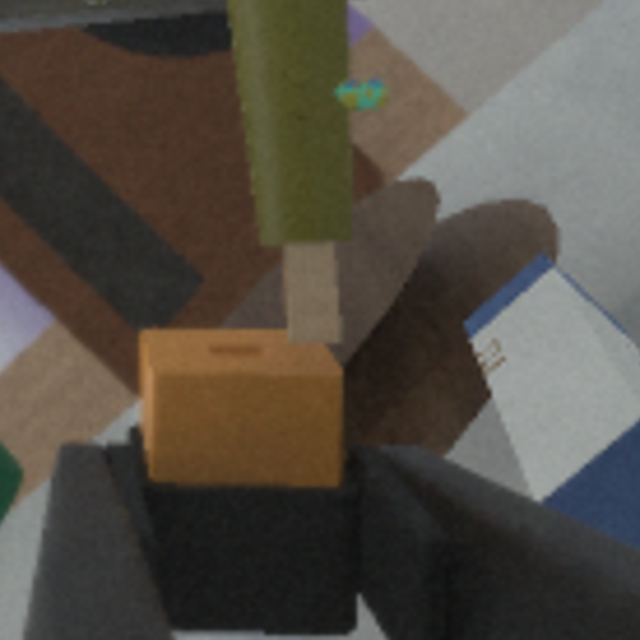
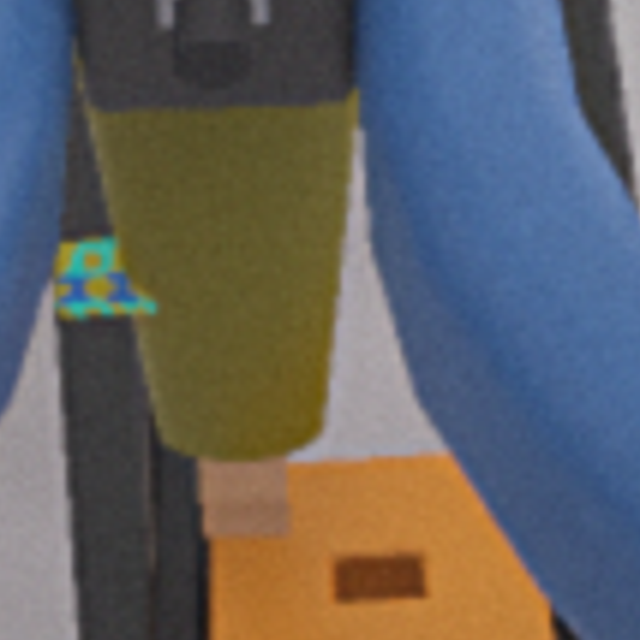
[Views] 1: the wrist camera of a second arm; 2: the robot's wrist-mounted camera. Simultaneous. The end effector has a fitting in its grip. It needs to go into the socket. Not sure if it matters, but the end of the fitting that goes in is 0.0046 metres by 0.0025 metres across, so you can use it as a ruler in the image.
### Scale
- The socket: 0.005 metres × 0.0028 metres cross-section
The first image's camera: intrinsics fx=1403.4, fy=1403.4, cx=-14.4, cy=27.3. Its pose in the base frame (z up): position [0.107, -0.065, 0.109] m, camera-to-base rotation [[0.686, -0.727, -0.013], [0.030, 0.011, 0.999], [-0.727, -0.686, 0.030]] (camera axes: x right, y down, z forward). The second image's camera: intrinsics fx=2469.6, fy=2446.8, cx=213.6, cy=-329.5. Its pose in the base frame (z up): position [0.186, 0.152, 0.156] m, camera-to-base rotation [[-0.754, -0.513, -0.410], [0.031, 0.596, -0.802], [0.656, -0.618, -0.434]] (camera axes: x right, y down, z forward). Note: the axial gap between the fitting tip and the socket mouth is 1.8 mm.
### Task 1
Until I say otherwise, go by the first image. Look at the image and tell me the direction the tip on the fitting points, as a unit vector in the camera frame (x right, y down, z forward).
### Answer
[0.05, 0.99, -0.11]

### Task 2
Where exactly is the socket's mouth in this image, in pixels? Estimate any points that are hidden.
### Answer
(237, 350)

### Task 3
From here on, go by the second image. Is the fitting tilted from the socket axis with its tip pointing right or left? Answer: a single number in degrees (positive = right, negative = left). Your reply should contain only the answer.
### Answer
-3

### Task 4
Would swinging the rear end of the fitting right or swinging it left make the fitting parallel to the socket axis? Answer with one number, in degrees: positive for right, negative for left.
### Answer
-3

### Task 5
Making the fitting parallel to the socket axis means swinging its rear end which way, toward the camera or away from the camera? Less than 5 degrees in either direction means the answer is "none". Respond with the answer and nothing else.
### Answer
away

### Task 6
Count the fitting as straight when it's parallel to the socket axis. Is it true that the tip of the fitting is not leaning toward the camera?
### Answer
Yes

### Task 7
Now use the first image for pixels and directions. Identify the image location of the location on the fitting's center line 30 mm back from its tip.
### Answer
(290, 31)

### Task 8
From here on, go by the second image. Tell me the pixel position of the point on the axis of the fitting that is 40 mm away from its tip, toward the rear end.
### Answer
(220, 64)

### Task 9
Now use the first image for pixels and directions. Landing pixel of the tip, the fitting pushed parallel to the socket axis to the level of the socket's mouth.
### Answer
(314, 360)

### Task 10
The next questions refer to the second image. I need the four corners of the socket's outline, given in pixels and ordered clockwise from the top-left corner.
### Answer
(331, 556), (421, 551), (425, 595), (333, 600)

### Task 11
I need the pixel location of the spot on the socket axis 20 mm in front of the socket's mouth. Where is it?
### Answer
(351, 325)

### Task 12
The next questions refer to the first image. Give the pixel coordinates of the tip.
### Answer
(314, 341)

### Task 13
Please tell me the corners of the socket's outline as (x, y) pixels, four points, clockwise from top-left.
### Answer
(210, 346), (261, 346), (265, 354), (213, 354)

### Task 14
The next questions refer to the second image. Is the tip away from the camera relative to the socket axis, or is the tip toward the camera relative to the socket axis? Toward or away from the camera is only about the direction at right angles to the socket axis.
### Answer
away

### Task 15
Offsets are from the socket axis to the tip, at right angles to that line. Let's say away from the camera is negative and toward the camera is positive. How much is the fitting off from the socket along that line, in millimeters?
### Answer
-3.5 mm

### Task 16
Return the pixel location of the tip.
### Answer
(246, 516)

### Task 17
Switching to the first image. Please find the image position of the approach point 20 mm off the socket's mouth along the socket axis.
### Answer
(239, 148)

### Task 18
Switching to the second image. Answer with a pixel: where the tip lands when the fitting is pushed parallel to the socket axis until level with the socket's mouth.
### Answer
(249, 536)

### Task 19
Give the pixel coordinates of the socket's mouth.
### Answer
(377, 575)

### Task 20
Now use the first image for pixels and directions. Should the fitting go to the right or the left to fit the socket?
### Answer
It should go to the left.

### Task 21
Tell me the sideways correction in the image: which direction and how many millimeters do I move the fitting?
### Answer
Left, 7.3 mm
